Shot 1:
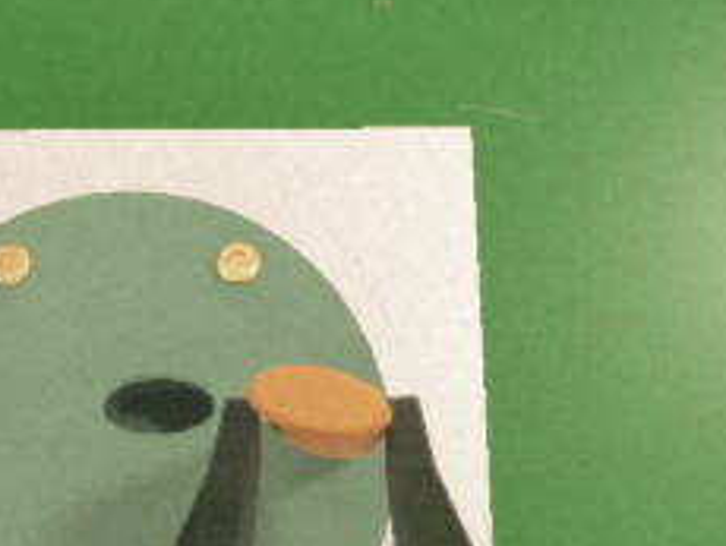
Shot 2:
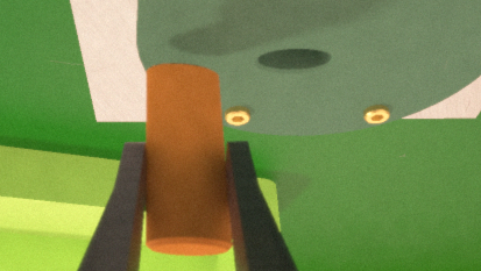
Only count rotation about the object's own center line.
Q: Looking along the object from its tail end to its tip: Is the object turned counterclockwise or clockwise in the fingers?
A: Clockwise
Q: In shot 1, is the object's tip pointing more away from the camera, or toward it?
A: Away
